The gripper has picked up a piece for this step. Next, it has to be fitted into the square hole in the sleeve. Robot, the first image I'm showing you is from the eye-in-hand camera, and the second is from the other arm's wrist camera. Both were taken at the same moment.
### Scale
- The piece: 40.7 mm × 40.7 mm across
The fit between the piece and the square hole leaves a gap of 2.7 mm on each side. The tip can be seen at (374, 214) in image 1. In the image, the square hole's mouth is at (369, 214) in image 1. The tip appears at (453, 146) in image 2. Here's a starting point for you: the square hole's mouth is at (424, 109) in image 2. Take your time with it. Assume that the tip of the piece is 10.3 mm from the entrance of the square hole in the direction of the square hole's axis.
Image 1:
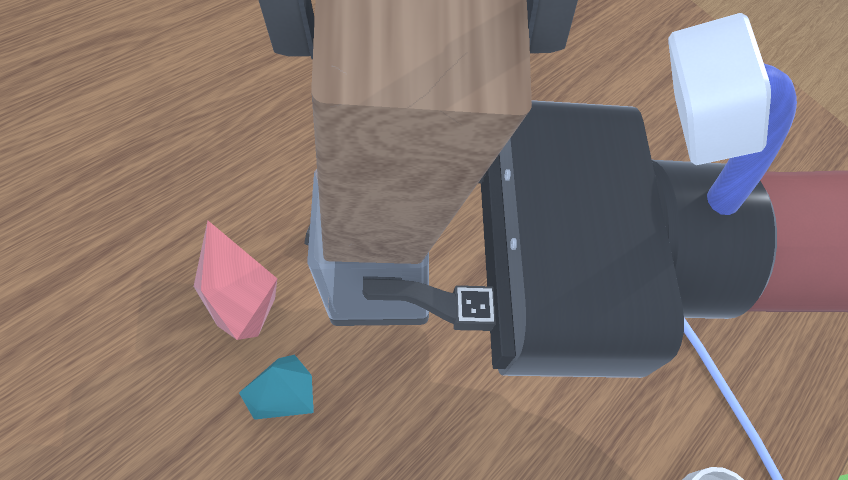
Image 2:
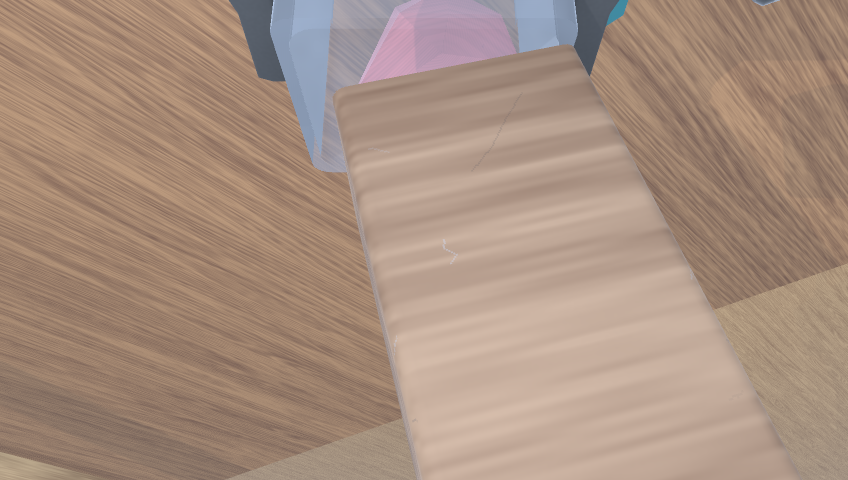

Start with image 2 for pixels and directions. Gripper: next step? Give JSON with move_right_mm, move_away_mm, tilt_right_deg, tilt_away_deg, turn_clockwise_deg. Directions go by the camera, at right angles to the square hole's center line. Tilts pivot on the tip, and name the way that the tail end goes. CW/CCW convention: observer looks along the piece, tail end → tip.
{"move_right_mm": -5.6, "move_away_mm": 2.9, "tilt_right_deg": -14, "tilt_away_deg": 8, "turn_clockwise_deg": 0}
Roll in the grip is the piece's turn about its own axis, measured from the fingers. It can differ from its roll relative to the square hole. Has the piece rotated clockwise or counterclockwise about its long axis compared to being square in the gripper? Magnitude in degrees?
clockwise, 1 degree
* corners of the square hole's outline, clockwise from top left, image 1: (319, 170), (422, 169), (423, 262), (312, 263)
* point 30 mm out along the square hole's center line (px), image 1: (363, 177)
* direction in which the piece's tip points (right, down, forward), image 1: [-0.14, 0.22, 0.97]
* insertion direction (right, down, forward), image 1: [0.00, 0.45, 0.89]
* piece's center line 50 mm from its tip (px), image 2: (543, 404)
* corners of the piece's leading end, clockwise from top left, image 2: (330, 89), (577, 41), (542, 187), (358, 227)
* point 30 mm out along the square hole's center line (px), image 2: (424, 251)
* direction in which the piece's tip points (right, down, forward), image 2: [-0.24, -0.83, 0.50]
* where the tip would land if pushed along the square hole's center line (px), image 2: (452, 100)
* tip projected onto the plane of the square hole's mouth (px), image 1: (376, 226)
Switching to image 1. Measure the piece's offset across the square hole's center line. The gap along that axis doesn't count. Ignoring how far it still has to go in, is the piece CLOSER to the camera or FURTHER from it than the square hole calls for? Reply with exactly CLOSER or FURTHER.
CLOSER
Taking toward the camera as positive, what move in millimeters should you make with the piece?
-6 mm
